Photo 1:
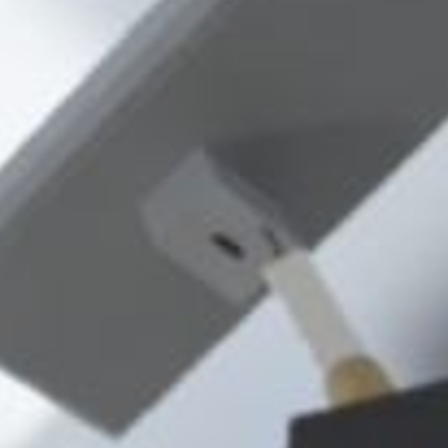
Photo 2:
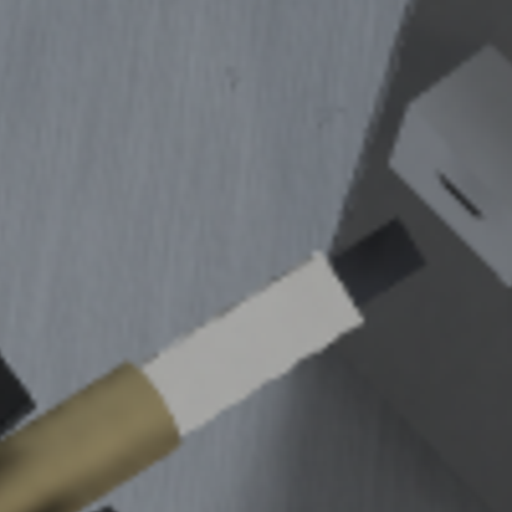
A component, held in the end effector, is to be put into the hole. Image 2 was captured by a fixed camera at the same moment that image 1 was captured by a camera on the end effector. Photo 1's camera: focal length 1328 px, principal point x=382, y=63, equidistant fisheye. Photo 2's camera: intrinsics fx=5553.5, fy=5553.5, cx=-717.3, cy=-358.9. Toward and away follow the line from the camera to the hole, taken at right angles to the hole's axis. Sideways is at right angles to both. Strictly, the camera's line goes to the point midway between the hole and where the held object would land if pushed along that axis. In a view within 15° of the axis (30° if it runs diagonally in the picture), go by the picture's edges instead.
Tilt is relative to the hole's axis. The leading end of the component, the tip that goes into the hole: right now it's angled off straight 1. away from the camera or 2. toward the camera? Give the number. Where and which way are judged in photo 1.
2
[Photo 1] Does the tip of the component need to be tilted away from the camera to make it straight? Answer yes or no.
yes
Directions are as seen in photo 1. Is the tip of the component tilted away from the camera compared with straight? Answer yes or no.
no
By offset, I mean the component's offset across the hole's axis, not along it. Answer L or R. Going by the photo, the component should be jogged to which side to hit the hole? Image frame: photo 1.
L
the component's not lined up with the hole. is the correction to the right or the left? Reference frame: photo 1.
to the left
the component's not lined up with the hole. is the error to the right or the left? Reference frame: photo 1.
to the right
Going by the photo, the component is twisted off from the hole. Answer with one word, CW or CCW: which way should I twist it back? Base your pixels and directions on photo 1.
CCW
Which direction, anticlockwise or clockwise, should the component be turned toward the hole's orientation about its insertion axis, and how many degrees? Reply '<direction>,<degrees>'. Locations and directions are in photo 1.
anticlockwise,22
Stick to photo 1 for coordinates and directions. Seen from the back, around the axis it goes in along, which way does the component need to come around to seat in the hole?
Counterclockwise
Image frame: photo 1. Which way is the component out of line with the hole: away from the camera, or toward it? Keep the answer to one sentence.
It is out of line toward the camera.
